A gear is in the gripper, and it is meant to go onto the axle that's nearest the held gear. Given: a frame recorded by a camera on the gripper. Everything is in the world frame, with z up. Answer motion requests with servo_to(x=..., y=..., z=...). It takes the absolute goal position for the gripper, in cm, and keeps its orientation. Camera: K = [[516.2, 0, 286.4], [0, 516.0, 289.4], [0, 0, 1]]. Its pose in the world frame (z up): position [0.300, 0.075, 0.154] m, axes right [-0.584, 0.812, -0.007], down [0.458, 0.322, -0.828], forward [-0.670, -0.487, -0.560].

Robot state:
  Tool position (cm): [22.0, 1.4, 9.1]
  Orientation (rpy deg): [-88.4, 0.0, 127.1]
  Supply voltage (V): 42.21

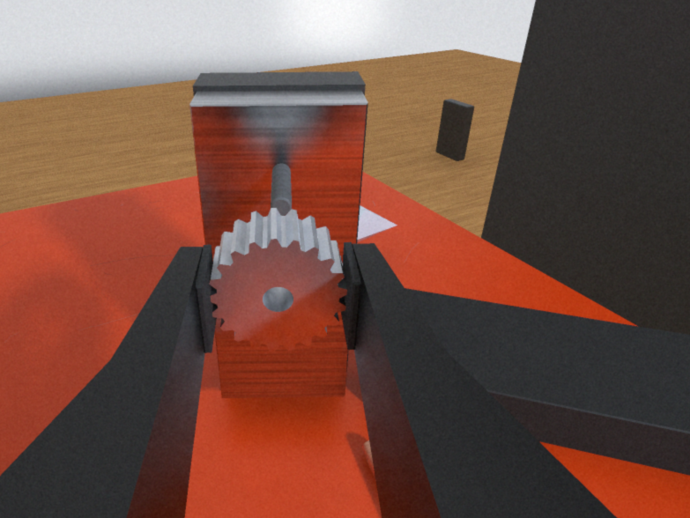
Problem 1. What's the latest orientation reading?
[-88.4, 0.0, 127.1]
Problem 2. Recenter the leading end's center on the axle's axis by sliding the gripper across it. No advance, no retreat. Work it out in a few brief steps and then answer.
Now at [22.0, 1.4, 9.1]
Move by [0.0, 0.1, 0.0]
x: 22.0 + 0.0 = 22.0
y: 1.4 + 0.1 = 1.5
z: 9.1 + 0.0 = 9.1
Answer: servo_to(x=22.0, y=1.5, z=9.1)
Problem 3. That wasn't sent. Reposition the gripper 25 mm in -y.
servo_to(x=22.0, y=-1.1, z=9.1)
